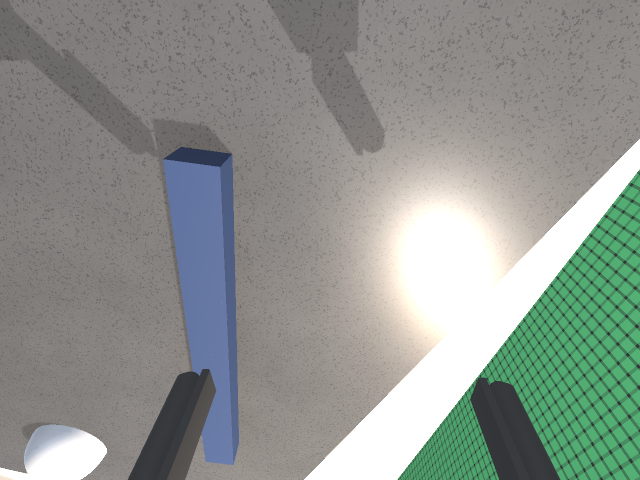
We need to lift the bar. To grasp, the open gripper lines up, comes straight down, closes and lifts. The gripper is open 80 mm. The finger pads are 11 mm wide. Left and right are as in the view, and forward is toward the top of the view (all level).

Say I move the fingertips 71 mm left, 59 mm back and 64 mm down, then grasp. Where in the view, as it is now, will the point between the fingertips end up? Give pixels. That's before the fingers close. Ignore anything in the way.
(215, 339)

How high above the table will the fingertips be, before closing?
12 mm

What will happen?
It's held firmly, and lifts cleanly.

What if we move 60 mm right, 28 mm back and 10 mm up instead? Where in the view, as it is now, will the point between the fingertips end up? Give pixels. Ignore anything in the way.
(526, 472)
